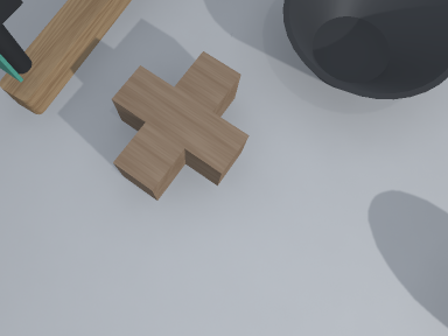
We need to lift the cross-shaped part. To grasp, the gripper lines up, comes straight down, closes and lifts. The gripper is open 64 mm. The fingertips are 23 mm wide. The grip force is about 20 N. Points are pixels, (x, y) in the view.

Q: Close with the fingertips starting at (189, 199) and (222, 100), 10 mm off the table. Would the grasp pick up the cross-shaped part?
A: No
